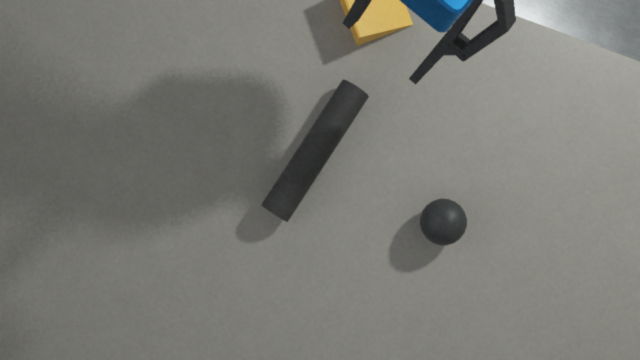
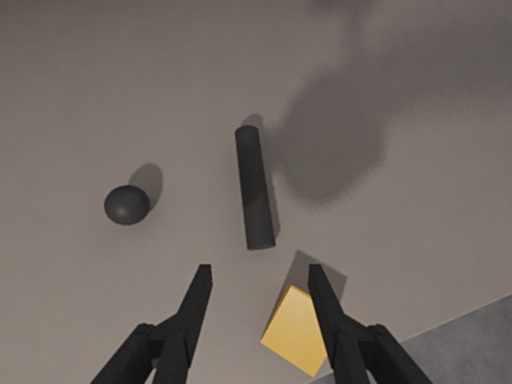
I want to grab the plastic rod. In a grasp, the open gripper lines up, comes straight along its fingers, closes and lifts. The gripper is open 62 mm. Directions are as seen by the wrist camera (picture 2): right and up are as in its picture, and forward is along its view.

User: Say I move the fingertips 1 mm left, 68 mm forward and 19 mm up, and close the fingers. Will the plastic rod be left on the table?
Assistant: Yes

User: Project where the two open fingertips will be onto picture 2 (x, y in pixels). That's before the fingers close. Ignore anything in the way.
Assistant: [224, 229] and [290, 229]
